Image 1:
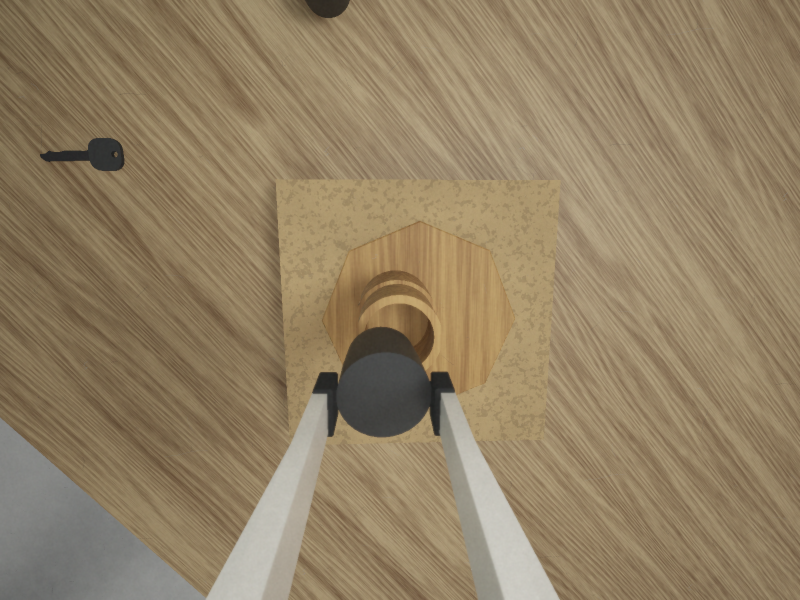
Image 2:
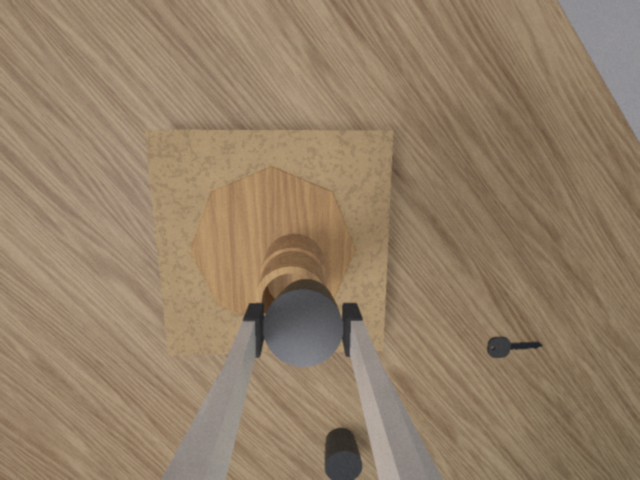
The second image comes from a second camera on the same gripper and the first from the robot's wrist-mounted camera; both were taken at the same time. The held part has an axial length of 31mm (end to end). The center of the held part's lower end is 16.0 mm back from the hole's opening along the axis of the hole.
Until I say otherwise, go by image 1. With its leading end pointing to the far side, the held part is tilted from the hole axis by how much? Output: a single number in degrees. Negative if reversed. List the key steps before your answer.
Leading end at [380, 358]
30 mm back along its center line: [384, 395]
If it were straight, that would be at [380, 386]
The difference has a component of 9.5 px to the far side
At about 2.72 px/mm, that's 9.5 / 2.72 = 3.5 mm
Its rear end leans asin(3.5 / 30) = 7° that way, so its leading end points to the near side
=> -7
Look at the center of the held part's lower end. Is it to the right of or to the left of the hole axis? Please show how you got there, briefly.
Leading end at [380, 358], hole at [399, 337]
Gap along the axis ≈ 16.0 mm
Pushed straight in, it lands at [381, 346]
Its miss has a component of 18.2 px left
Scale that way ≈ 2.23 px/mm
Offset = 18.2 / 2.23 = 8.2 mm
=> left
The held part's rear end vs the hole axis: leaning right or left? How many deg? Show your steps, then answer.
Leading end at [380, 358]
30 mm back along its center line: [384, 395]
If it were straight, that would be at [380, 386]
The difference has a component of 3.8 px right
At about 2.89 px/mm, that's 3.8 / 2.89 = 1.3 mm
Its rear end leans asin(1.3 / 30) = 2° that way, so its leading end points left
=> right, 2 degrees
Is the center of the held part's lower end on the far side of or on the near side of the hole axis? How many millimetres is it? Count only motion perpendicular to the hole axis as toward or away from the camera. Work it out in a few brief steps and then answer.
Image 1: leading end at [380, 358], hole at [399, 337]
Image 2: leading end at [306, 306], hole at [291, 301]
Let g be the gap along the axis, d the offset away from image 1's camera, and s the offset to the right in image 1
s ≈ -8.2 mm
In image 1 it looks 7.5 mm out along the axis: 0.28 g + 0.96 d + 0.07 s = 7.5
In image 2 it looks 1.9 mm out along the axis: 0.39 g - 0.91 d + 0.12 s = 1.9
Solving: g = 16.1 mm, d = 3.7 mm
=> far side, 3.7 mm
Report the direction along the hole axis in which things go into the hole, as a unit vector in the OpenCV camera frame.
[-0.04, -0.19, 0.98]
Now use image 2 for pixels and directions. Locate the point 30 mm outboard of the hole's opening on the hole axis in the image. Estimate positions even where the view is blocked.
[288, 327]
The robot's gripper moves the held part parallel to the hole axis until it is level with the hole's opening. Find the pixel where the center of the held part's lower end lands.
[306, 294]
